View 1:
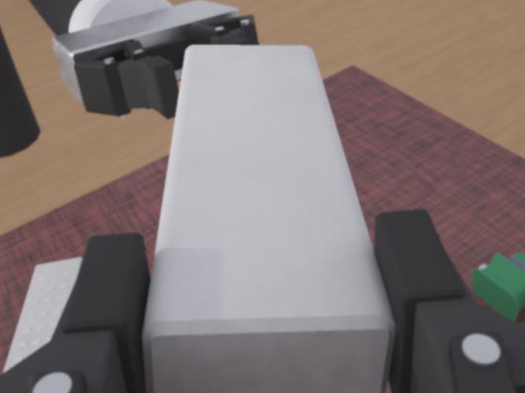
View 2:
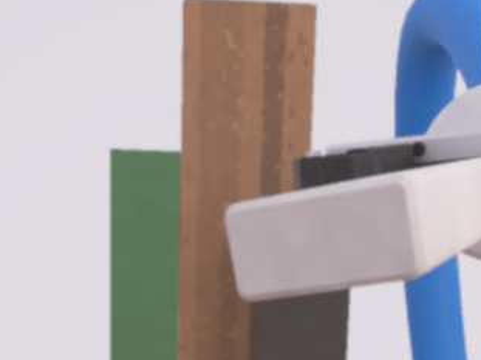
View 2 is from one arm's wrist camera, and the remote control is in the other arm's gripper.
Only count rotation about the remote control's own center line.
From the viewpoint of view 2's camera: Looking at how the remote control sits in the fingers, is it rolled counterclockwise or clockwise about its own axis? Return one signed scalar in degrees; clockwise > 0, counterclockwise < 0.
-5
